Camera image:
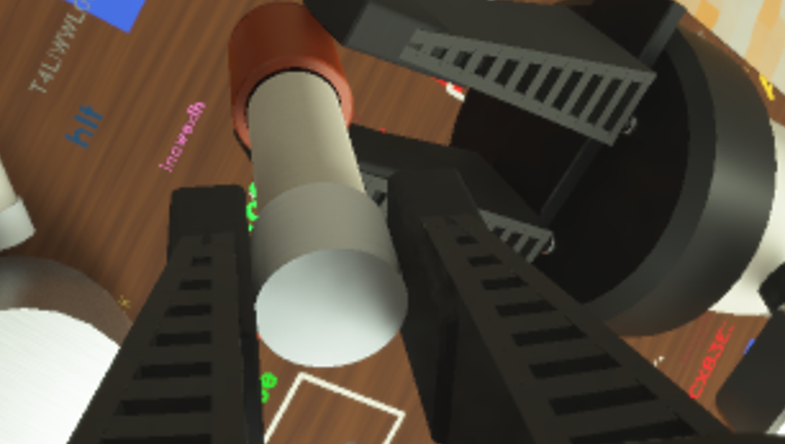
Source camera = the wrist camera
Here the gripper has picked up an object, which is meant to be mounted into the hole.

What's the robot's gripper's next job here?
It's lined up and straight, so guide it straight in.
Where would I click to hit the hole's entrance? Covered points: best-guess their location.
[293, 111]
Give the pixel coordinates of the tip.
[293, 111]
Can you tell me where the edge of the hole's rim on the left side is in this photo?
[245, 121]
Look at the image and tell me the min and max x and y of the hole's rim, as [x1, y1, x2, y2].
[244, 67, 341, 153]
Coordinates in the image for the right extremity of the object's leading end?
[333, 102]
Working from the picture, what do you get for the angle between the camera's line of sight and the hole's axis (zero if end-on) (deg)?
28 deg
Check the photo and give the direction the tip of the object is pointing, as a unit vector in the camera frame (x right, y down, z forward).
[-0.03, -0.47, 0.88]
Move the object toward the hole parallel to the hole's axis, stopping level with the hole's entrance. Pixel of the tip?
[293, 110]
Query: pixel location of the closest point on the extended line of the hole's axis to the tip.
[293, 112]
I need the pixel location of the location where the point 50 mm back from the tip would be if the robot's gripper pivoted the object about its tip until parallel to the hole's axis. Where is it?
[330, 301]
